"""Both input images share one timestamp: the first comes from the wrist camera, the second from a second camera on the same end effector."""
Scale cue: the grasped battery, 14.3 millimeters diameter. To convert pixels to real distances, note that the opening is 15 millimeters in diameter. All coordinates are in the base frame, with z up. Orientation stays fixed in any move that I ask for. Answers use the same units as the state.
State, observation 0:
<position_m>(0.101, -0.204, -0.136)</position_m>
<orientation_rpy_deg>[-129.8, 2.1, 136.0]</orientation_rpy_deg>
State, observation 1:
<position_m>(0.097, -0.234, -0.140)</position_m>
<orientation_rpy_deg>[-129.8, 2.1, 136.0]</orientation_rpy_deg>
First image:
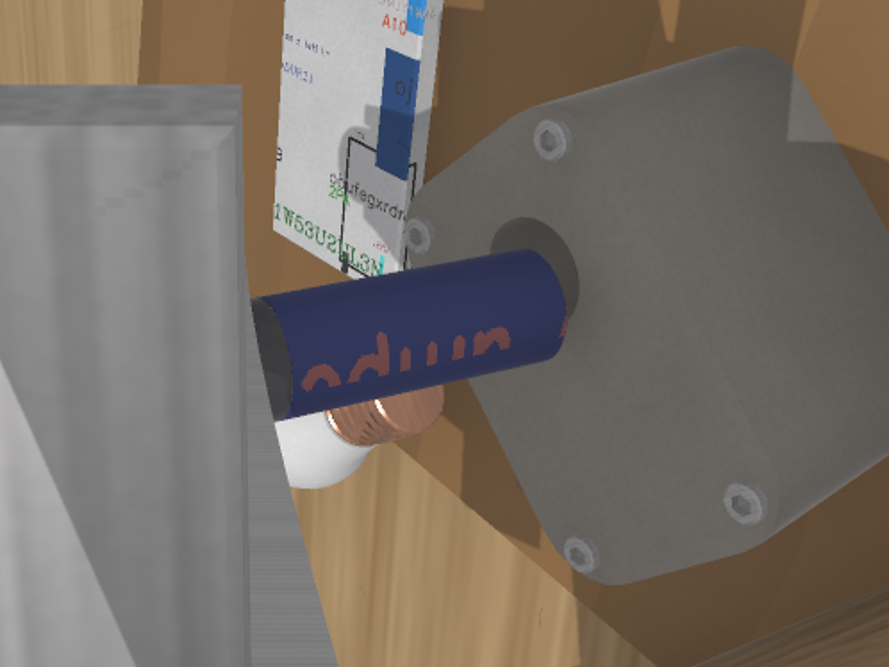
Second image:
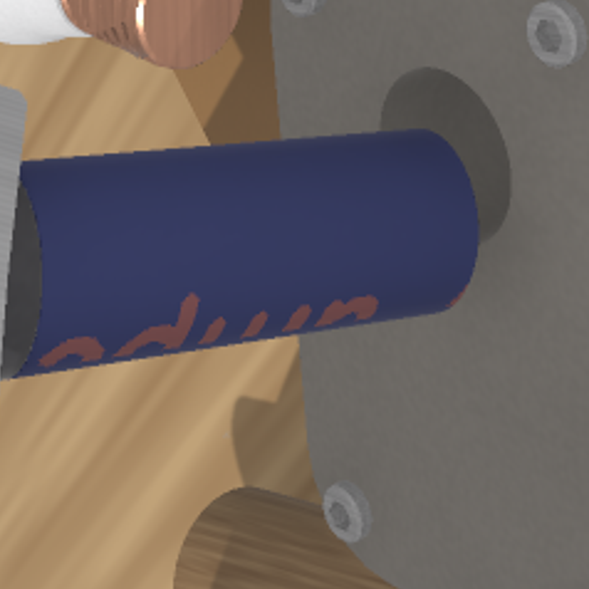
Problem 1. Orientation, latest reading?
[-129.8, 2.1, 136.0]
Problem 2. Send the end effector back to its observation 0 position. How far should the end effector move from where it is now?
(0.004, 0.030, 0.004)
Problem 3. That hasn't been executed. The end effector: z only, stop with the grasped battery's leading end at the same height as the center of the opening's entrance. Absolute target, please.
(0.097, -0.234, -0.144)
